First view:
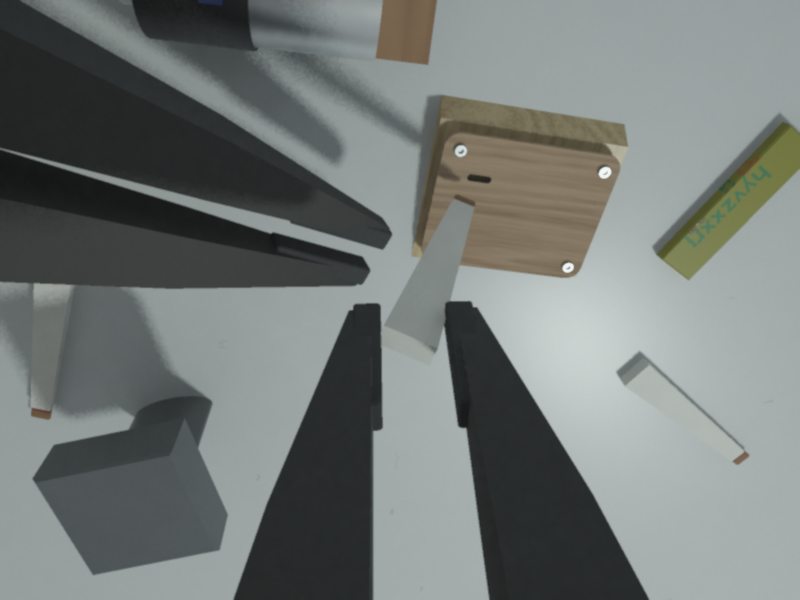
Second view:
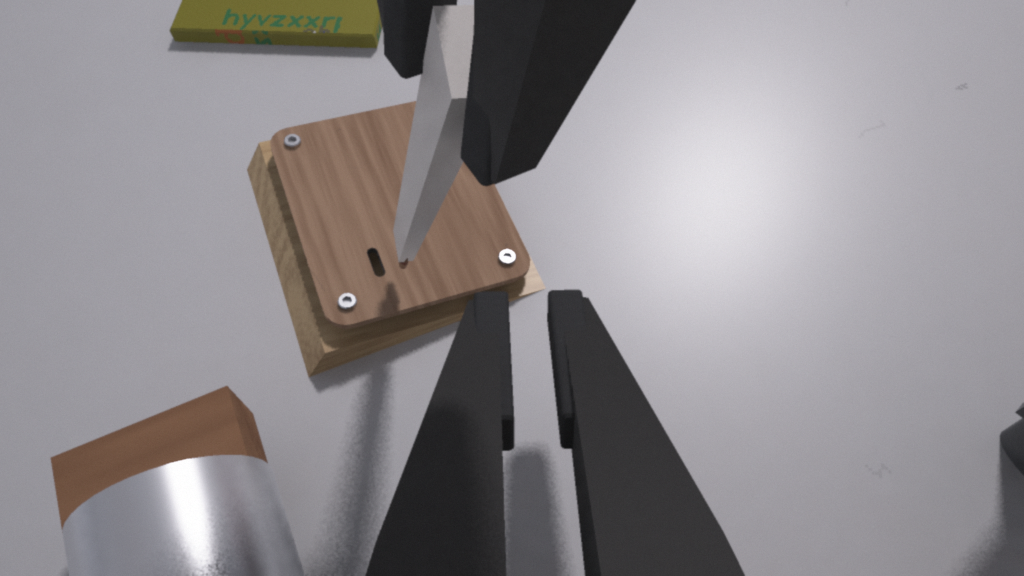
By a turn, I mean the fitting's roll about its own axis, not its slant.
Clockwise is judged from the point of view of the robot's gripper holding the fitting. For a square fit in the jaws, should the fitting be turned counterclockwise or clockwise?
Counterclockwise
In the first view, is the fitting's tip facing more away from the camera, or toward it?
Away
